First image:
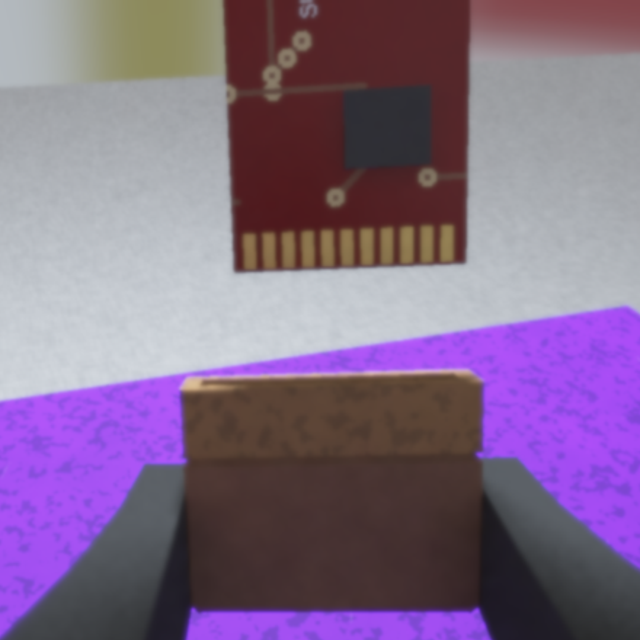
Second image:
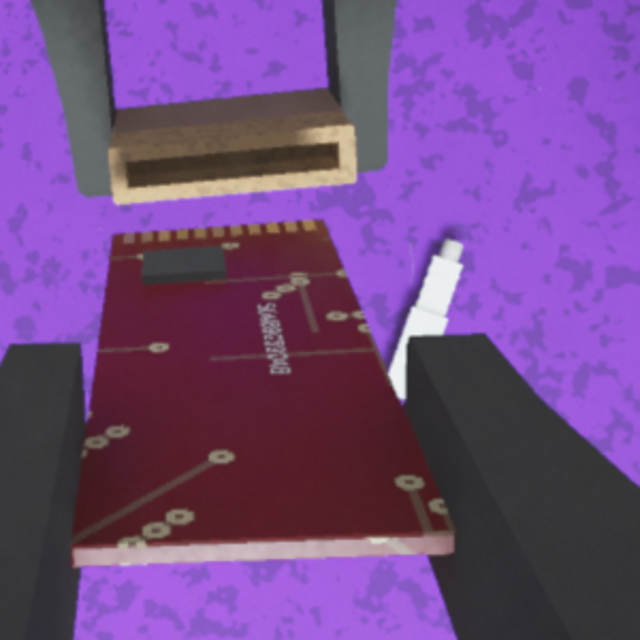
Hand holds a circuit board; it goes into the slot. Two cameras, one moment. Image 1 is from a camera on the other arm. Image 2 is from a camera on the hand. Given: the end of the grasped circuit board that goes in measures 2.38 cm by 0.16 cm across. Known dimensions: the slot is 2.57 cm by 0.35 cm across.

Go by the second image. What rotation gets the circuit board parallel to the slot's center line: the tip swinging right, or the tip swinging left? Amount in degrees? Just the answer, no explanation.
0°

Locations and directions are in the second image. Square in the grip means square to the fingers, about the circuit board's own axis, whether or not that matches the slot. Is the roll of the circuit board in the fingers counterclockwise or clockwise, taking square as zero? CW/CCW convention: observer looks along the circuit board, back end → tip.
Counterclockwise

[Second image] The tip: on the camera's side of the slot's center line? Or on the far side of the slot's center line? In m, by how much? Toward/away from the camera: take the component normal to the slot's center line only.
Far side, 0.0045 m

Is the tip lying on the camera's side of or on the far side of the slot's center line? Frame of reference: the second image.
Far side
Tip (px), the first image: (347, 268)
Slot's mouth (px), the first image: (327, 379)
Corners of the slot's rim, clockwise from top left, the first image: (202, 379), (453, 372), (461, 378), (199, 386)
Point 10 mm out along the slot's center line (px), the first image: (325, 279)
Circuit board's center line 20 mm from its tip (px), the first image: (345, 66)
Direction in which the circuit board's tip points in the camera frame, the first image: [0.04, 0.98, 0.18]
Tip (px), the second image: (217, 232)
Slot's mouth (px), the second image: (231, 165)
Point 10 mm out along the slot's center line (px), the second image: (236, 188)
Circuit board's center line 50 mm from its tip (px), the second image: (245, 445)
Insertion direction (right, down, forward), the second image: [0.10, -0.30, 0.95]
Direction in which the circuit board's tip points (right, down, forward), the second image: [0.10, -0.30, 0.95]
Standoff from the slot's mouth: 0.0107 m
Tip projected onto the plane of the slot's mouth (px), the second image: (213, 204)
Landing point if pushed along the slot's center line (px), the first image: (349, 370)
